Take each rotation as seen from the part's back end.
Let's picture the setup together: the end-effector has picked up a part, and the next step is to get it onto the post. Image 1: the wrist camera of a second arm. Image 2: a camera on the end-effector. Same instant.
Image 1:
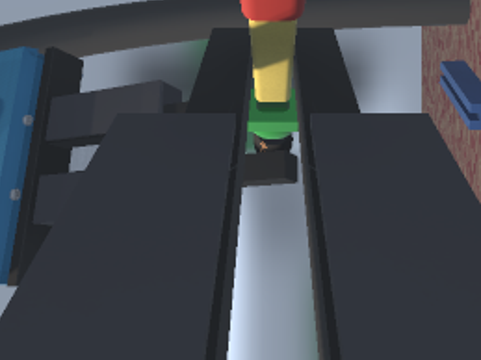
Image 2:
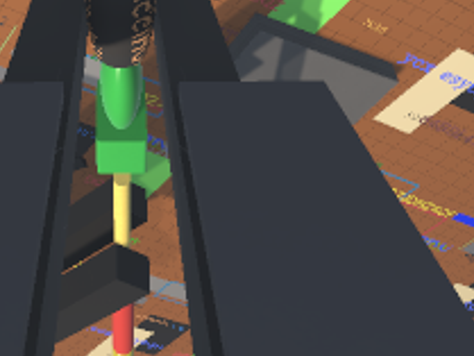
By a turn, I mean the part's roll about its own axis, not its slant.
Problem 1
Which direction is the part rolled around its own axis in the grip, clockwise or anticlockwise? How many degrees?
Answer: 0 degrees
